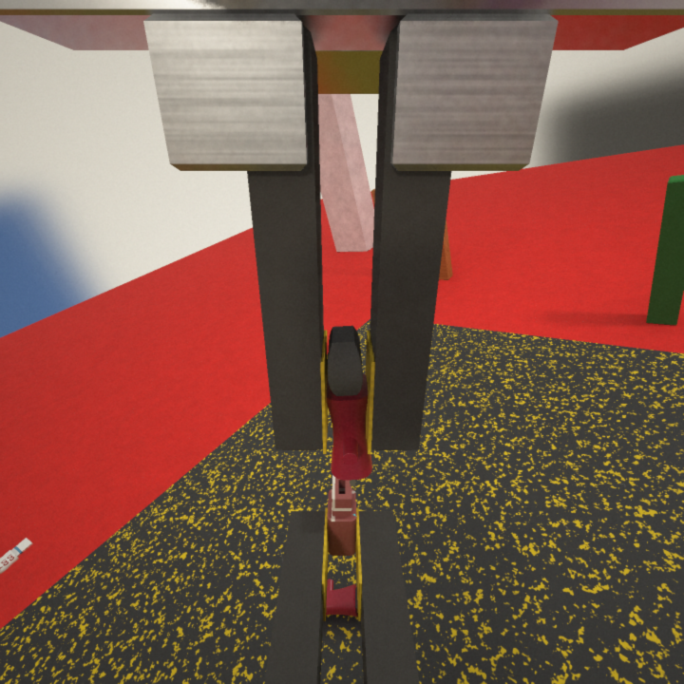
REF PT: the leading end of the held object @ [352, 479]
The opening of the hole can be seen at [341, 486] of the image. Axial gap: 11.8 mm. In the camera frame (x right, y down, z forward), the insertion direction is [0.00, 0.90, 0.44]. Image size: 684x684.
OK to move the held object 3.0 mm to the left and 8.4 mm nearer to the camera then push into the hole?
No. That move goes the wrong way. Tilt the held object's rear end 3° to the right, pivoting on its tip. Shift the held object 3.0 mm to the left and 8.4 mm further from the camera. Then guide it straight in.
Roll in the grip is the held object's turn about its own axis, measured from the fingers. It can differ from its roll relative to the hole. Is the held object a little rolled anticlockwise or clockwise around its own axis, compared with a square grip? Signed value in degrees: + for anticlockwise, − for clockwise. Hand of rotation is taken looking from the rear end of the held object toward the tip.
0
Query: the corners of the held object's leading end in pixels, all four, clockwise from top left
[349, 472], [355, 472], [355, 486], [350, 487]
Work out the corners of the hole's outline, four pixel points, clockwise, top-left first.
[338, 479], [345, 479], [345, 494], [338, 494]
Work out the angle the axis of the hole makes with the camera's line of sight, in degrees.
43°
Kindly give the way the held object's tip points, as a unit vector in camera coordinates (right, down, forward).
[0.06, 0.89, 0.45]
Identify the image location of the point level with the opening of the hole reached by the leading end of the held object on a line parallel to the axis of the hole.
[352, 509]
